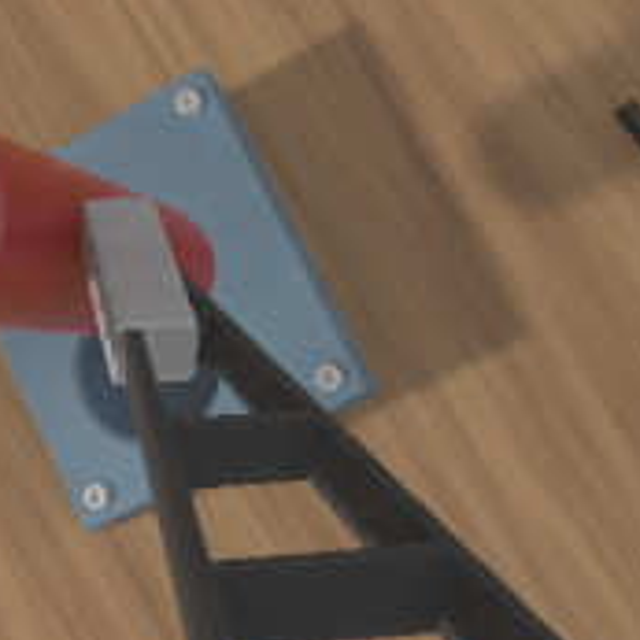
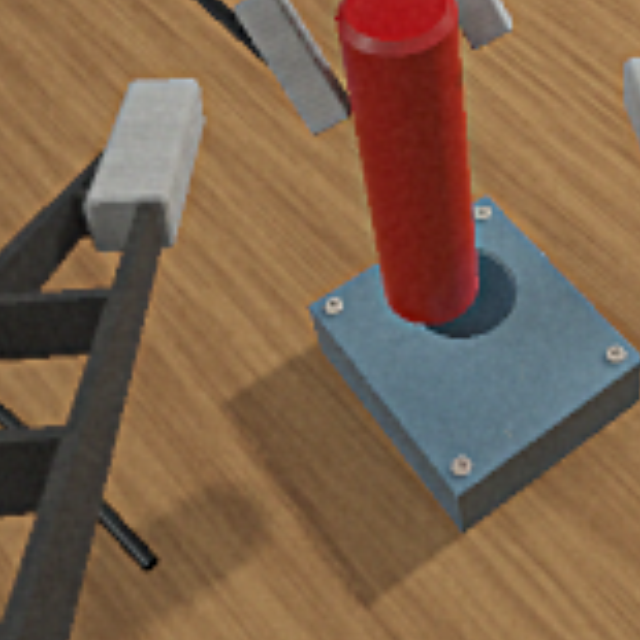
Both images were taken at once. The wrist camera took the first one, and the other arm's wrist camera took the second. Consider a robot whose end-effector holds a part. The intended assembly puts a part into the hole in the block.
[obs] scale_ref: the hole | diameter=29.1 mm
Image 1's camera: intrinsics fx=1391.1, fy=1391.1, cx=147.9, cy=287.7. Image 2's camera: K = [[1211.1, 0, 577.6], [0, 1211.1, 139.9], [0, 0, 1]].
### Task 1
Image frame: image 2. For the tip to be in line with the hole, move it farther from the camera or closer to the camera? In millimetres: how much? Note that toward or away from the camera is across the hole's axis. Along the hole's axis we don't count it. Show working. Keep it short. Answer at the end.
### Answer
Image 2: tip at (431, 289), hole at (461, 291)
Image 1: tip at (151, 271), hole at (148, 366)
Let g be the gap along the axis, d the offset away from image 2's camera, and s the offset to the right in image 2
s ≈ -7.9 mm
In image 2 it looks 1.6 mm out along the axis: 0.54 g + 0.84 d + 0.02 s = 1.6
In image 1 it looks -16.6 mm across the axis (down is positive): 1.0 d + 0.09 s = -16.6
Solving: g = 28.0 mm, d = -15.9 mm
Answer: 15.9 mm farther
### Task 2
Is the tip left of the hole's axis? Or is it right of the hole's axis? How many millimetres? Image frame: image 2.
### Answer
7.9 mm left
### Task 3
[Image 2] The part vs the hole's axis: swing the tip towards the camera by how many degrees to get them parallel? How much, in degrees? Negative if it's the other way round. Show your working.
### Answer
If it were straight, the part would be seen about 33° from end-on
It's seen about 35° from end-on
Its tail end leans 35 - 33 = 2° farther from the camera, so its tip points closer to the camera
Answer: -2
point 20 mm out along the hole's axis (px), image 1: (118, 362)
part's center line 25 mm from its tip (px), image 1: (106, 261)
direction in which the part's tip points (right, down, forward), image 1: [0.29, 0.06, 0.96]
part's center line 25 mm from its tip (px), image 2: (424, 230)
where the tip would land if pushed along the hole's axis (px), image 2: (440, 345)
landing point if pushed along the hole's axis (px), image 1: (190, 285)
